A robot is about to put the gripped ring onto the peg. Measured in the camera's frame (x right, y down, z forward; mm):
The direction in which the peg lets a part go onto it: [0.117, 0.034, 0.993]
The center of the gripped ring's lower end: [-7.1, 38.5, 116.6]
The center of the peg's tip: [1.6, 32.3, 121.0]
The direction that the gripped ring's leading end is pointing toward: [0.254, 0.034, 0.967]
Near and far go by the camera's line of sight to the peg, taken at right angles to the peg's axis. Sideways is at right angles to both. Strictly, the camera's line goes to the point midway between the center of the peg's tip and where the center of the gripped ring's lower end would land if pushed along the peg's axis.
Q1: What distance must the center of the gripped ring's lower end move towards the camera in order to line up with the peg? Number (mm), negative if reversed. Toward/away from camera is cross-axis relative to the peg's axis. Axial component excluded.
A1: +9.5
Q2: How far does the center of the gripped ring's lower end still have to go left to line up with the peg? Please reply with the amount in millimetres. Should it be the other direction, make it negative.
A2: -4.1
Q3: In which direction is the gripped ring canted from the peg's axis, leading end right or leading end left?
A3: Right
